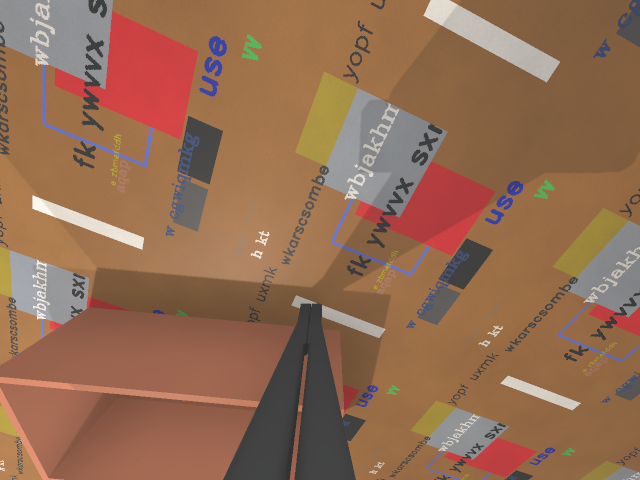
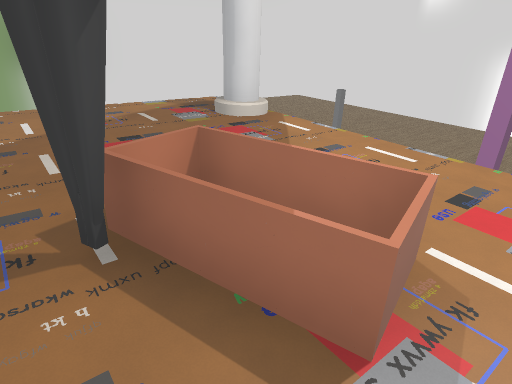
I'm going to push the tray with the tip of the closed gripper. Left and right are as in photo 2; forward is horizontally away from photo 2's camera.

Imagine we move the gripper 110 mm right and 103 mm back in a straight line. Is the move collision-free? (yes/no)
yes
